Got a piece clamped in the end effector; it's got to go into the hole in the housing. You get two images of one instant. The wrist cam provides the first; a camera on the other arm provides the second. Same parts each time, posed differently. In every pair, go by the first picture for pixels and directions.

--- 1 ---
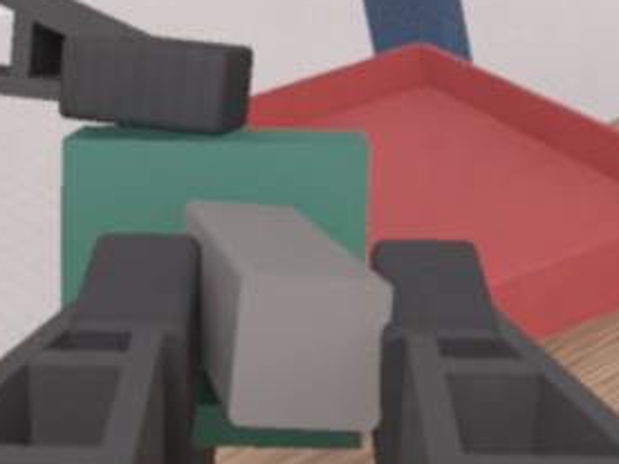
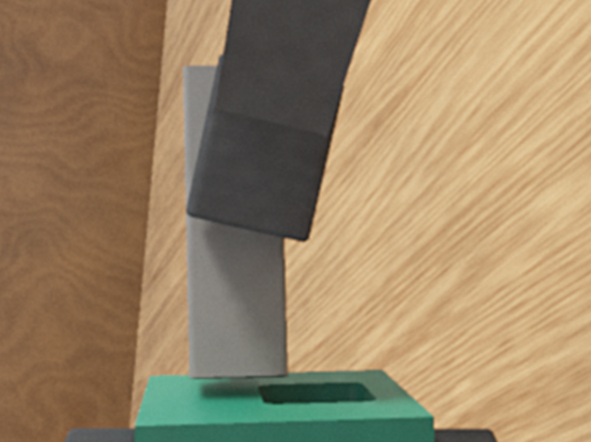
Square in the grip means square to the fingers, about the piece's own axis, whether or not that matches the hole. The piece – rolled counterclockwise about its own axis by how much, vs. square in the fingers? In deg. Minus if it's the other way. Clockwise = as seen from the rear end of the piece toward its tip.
-5
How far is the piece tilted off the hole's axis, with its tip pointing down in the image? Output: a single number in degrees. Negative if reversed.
0
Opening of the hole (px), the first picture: [211, 342]
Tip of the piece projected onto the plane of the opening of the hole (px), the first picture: [238, 257]
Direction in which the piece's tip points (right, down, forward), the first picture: [-0.19, -0.10, 0.98]
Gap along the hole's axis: 1.8 mm

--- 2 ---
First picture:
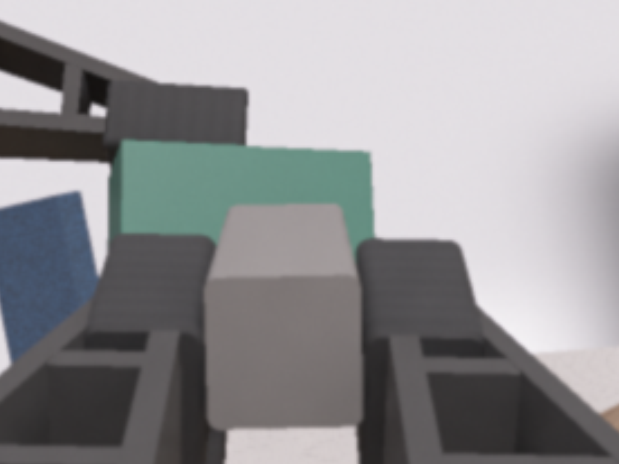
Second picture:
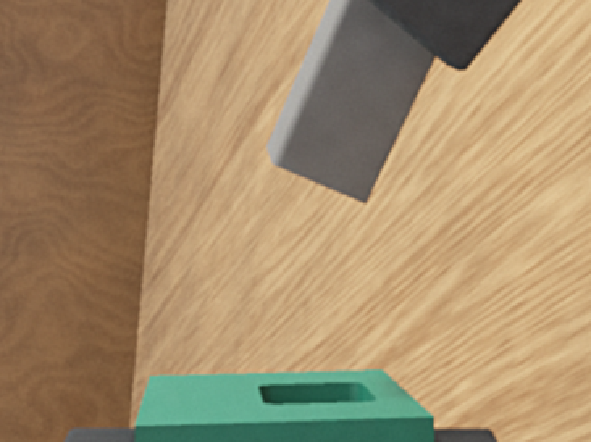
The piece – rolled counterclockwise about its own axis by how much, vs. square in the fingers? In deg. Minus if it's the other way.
2
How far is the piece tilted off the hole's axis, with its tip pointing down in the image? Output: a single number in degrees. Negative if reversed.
-24
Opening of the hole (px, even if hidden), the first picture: [251, 311]
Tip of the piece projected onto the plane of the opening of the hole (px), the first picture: [236, 311]
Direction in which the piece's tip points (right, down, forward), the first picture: [0.00, -0.09, 1.00]
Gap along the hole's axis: 28.0 mm
